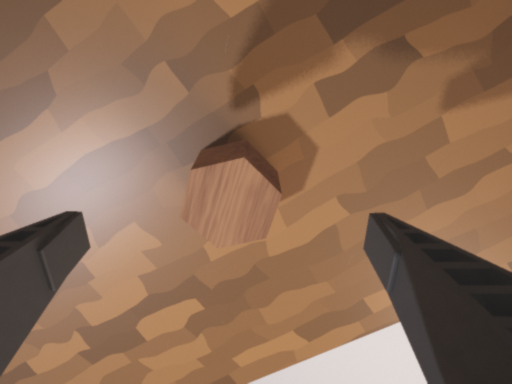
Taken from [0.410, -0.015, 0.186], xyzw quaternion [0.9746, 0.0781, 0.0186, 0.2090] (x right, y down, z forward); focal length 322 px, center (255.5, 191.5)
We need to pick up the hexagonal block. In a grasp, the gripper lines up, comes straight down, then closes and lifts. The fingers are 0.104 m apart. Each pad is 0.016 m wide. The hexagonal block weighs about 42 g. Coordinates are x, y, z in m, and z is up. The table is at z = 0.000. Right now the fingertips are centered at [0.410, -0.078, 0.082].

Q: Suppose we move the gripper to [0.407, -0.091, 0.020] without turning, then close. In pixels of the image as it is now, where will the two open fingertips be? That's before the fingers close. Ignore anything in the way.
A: [136, 191] and [319, 192]

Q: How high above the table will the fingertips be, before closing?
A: 0.020 m

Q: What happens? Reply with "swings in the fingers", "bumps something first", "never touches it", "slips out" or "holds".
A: holds

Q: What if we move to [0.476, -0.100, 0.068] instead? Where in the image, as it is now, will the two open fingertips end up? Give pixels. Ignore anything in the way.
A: [254, 274] and [480, 275]

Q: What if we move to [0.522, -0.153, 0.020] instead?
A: [309, 301] and [465, 302]

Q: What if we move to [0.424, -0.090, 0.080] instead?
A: [129, 257] and [389, 258]

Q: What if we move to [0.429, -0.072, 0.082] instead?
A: [139, 222] and [420, 223]
